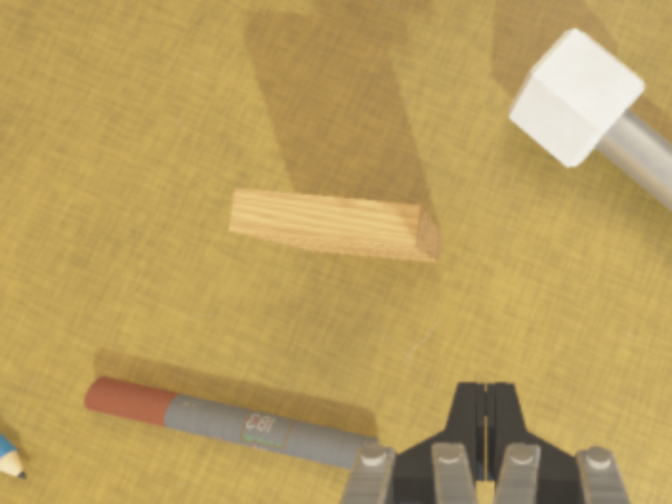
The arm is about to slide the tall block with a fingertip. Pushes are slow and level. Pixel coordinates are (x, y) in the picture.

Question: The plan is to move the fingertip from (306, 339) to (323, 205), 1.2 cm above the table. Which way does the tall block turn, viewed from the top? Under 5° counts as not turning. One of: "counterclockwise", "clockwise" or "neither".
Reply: clockwise
